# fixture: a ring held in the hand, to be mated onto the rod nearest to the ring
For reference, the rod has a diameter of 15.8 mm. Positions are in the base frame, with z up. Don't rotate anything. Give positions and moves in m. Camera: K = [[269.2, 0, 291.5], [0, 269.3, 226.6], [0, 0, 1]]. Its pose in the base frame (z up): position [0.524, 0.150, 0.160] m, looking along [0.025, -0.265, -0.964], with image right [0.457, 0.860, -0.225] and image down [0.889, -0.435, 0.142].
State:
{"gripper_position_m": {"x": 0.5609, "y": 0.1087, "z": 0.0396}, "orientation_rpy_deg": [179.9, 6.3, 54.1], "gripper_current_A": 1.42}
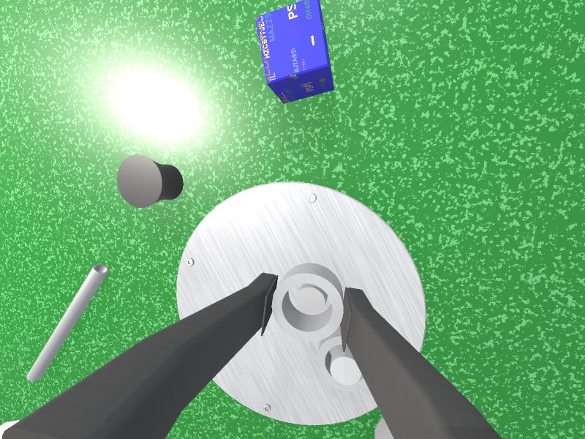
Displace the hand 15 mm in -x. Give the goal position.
{"x": 0.5459, "y": 0.1087, "z": 0.0396}
